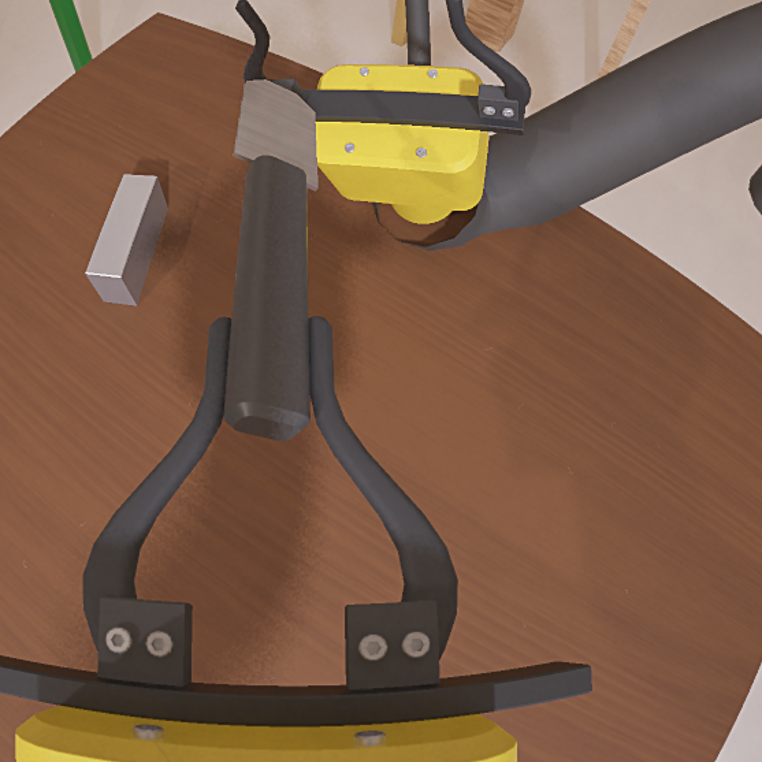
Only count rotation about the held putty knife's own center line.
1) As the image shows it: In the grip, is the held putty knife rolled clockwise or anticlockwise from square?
Clockwise

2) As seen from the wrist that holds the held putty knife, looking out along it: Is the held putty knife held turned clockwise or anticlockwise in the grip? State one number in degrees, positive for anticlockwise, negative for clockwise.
-30

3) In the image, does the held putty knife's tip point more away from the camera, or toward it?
Away

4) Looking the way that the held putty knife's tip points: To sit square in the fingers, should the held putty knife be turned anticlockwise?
Yes
